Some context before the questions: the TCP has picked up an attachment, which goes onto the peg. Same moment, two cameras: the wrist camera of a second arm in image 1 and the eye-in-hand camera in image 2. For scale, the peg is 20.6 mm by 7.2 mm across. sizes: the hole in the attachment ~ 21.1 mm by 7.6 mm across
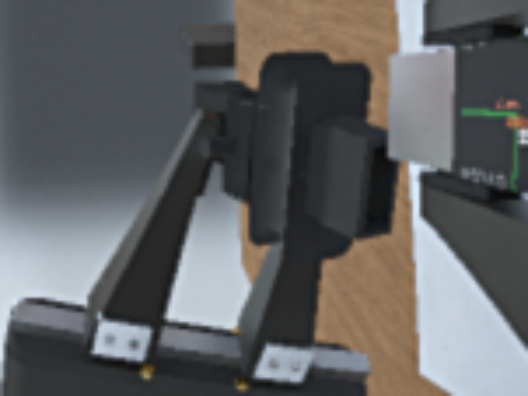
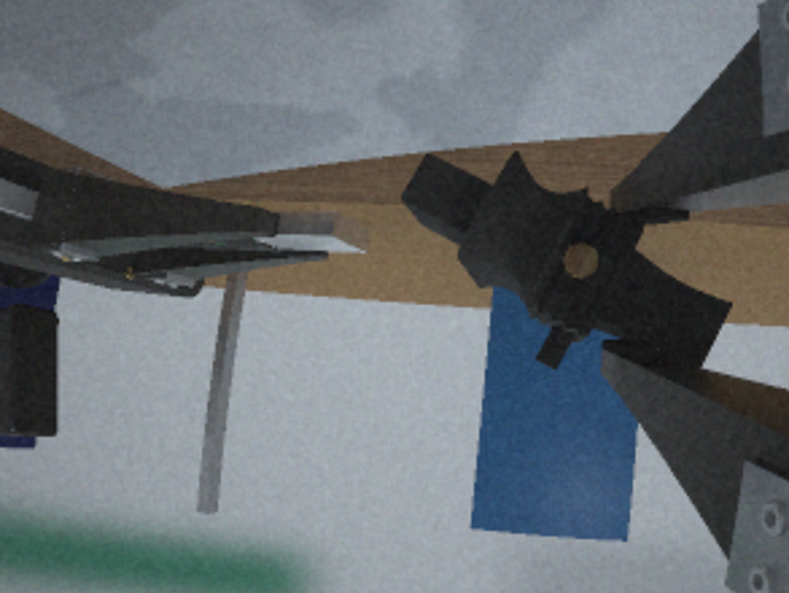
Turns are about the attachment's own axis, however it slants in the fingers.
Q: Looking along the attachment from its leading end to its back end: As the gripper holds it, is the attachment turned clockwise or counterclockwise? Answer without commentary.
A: counterclockwise
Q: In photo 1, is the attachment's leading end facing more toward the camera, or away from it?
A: toward
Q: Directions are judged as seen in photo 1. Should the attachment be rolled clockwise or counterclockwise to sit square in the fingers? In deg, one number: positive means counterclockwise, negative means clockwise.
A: -11
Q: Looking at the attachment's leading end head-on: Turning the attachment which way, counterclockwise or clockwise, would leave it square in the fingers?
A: clockwise
